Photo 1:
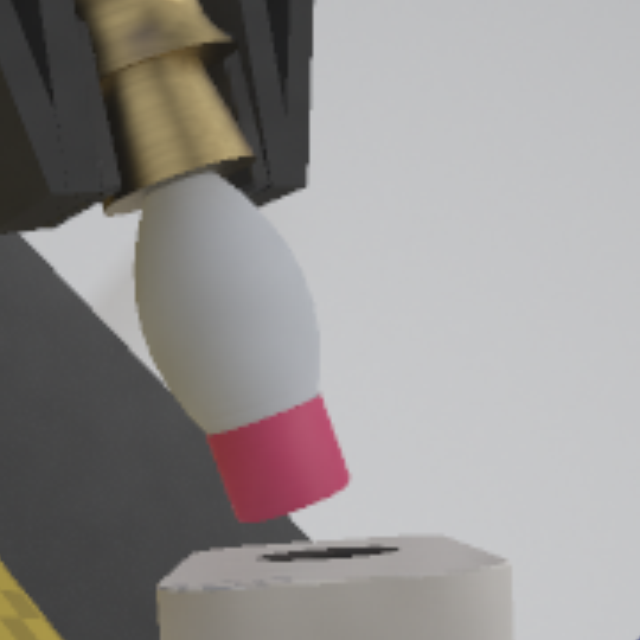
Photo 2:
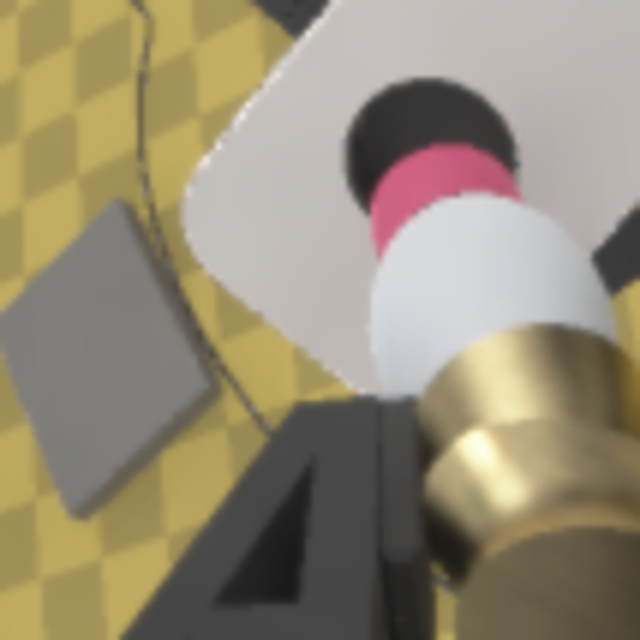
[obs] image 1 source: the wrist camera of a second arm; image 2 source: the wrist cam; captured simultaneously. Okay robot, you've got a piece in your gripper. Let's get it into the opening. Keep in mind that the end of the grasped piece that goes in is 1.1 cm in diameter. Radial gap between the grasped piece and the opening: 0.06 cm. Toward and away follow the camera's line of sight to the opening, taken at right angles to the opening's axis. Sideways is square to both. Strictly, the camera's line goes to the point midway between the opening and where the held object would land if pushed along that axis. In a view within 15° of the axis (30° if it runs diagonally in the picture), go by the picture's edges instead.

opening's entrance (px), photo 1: (327, 553)
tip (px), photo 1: (294, 501)
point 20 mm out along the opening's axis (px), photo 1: (312, 334)
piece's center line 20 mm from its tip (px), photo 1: (219, 293)
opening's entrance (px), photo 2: (430, 162)
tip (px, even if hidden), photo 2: (444, 213)
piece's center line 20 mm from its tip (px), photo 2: (497, 346)
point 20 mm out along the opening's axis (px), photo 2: (387, 264)
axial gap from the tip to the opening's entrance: 5 mm
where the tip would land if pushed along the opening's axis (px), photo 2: (453, 190)
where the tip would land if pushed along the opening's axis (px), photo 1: (298, 555)

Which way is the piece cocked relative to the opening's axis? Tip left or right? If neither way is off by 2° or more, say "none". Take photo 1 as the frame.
right

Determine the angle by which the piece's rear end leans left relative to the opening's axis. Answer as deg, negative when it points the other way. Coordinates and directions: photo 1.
16

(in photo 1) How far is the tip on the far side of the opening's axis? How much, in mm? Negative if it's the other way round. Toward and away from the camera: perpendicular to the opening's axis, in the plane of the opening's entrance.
0

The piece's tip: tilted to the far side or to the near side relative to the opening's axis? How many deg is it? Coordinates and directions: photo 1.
8° to the far side

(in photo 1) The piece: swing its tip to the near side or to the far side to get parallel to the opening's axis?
near side
